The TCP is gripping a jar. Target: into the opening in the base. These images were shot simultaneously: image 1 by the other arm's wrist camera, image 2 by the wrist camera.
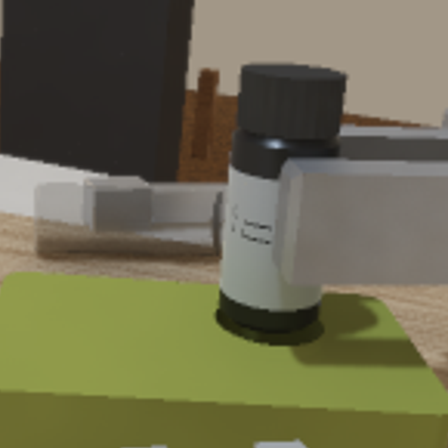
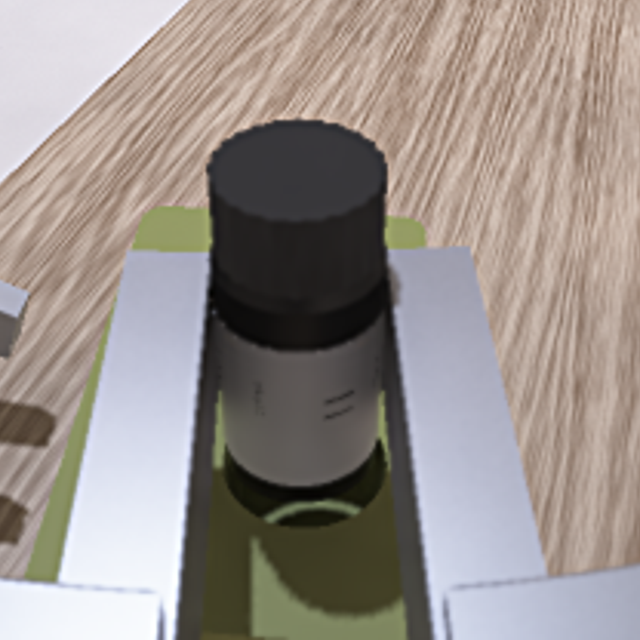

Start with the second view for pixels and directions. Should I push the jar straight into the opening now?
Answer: Yes. It's lined up and straight, so push it straight in.
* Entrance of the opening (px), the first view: (269, 320)
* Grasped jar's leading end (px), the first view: (267, 315)
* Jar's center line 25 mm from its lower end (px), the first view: (278, 212)
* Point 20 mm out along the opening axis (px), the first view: (280, 239)
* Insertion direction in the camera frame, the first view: [-0.09, 0.94, 0.32]
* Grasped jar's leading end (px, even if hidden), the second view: (301, 452)
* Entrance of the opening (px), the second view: (304, 462)
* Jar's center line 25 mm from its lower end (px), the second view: (299, 344)
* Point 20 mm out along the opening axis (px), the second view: (304, 382)
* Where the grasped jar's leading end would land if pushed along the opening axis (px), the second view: (301, 458)
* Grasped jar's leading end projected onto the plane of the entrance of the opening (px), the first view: (266, 321)
